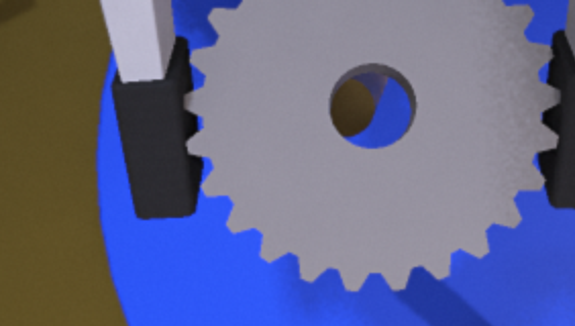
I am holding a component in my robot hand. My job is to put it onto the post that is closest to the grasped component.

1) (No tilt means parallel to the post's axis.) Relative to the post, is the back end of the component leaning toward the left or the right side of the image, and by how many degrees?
Toward the right side, 5 degrees
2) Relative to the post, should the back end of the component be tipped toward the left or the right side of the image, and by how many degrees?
Toward the left side, 5 degrees
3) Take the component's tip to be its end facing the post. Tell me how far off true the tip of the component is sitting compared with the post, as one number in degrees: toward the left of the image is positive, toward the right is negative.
5°
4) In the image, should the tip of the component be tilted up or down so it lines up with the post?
up
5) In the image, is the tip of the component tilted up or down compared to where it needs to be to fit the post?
down
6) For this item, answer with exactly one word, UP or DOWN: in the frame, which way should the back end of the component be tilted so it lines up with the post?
DOWN
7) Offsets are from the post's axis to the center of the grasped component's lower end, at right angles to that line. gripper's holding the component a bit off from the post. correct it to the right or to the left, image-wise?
to the left
